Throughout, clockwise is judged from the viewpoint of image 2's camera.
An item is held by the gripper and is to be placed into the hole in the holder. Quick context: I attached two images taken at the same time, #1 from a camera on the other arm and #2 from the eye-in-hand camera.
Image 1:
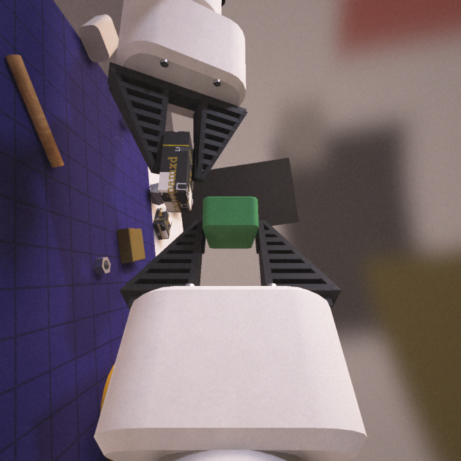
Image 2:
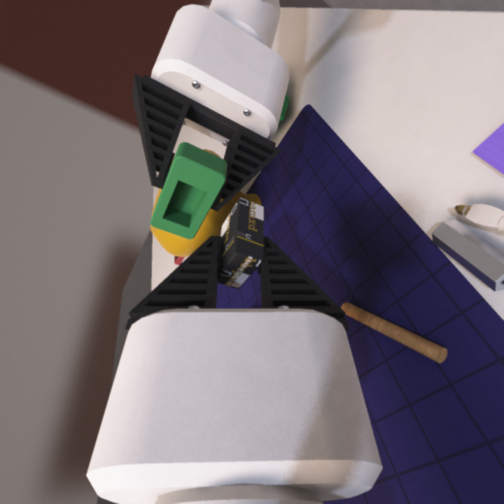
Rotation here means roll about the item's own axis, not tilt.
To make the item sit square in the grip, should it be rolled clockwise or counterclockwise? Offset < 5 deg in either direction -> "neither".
counterclockwise
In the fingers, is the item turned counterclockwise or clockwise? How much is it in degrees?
25 deg clockwise
